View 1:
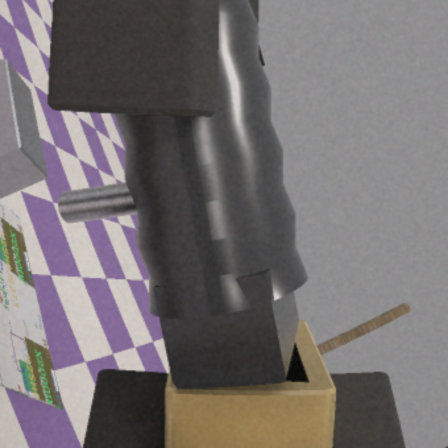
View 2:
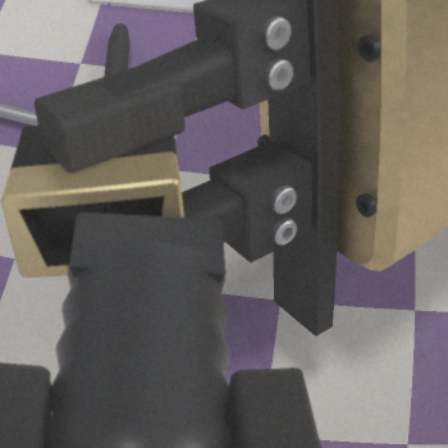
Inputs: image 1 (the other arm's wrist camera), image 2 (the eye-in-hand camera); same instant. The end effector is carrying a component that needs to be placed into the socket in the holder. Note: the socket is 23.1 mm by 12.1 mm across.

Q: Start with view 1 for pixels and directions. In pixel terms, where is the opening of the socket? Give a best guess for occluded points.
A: (246, 349)

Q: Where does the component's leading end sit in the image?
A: (243, 359)

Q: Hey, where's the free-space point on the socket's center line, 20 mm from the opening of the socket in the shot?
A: (252, 186)

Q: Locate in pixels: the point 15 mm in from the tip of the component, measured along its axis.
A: (217, 227)

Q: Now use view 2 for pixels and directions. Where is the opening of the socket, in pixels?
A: (96, 233)

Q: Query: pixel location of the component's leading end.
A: (147, 238)

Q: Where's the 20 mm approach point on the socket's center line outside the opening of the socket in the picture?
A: (89, 319)

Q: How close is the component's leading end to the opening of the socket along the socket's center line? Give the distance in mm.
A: 1.5 mm

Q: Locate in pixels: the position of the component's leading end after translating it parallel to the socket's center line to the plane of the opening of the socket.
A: (147, 232)

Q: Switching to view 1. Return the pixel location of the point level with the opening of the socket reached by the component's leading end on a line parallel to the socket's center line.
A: (242, 372)

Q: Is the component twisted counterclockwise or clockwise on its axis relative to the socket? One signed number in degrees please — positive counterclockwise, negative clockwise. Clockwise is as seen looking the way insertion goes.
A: -9

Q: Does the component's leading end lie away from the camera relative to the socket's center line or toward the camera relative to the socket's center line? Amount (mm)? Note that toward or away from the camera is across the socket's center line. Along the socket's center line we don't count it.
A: 8.2 mm toward

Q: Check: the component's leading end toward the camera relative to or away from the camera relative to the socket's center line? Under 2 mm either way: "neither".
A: Toward

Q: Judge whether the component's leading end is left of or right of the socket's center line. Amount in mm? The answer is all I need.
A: 0.4 mm left

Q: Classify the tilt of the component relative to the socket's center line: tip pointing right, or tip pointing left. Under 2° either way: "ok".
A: Right

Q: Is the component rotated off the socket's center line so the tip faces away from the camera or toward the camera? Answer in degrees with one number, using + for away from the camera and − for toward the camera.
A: -3

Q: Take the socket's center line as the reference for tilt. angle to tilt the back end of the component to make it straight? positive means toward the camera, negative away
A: +3°

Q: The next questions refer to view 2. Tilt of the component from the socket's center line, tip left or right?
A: Right

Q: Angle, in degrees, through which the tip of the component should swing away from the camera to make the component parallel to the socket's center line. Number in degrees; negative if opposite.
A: 13

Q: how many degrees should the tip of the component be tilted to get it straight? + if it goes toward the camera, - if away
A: -13°
